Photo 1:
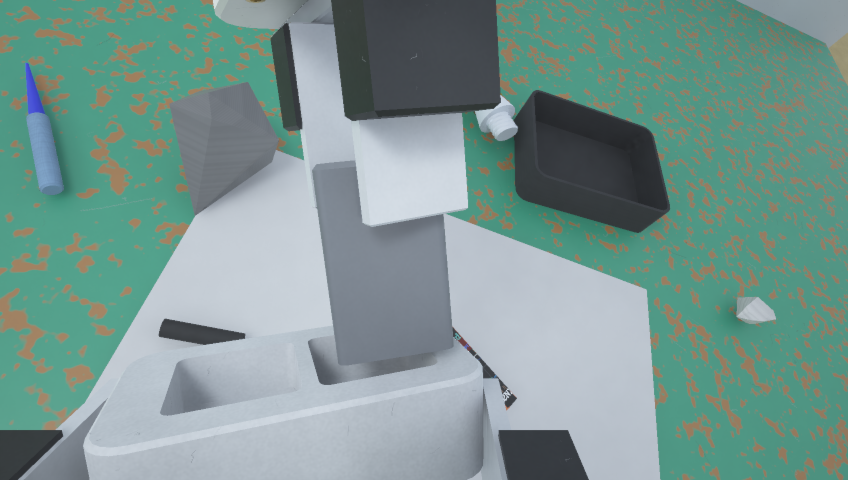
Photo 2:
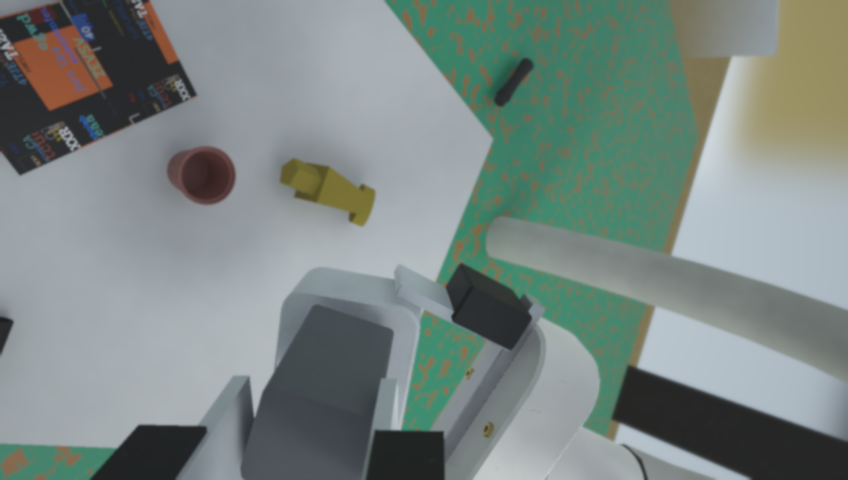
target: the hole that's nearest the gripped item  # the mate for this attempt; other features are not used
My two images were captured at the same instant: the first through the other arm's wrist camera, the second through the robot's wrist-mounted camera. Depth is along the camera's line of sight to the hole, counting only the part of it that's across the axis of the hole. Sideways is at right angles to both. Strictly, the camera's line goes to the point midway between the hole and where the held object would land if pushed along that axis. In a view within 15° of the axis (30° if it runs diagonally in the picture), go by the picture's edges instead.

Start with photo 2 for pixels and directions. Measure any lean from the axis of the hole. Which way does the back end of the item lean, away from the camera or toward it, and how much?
Away from the camera, 3 degrees.
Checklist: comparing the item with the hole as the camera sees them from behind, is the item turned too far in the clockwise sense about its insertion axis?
Yes
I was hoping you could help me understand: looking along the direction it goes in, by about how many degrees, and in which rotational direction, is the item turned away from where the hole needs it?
9° clockwise
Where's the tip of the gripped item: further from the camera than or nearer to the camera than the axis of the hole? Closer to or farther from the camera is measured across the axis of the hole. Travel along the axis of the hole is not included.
nearer
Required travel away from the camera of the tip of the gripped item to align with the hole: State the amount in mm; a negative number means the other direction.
5.9
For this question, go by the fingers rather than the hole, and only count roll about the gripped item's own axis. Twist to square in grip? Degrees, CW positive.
-19°
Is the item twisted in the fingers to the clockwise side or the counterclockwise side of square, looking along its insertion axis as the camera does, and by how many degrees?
the clockwise side, 19 degrees
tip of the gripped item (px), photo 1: (391, 334)
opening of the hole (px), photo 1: (369, 350)
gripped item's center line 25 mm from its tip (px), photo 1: (381, 238)
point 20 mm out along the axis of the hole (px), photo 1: (364, 273)
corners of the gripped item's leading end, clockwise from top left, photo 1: (337, 322), (433, 308), (455, 348), (338, 367)
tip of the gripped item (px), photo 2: (342, 352)
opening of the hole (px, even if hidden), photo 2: (342, 365)
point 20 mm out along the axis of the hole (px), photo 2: (329, 399)
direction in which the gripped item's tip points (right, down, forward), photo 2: [0.03, -0.29, 0.96]
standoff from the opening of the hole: 3.3 mm
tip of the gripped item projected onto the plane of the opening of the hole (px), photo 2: (344, 348)
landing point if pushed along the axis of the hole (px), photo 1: (392, 346)
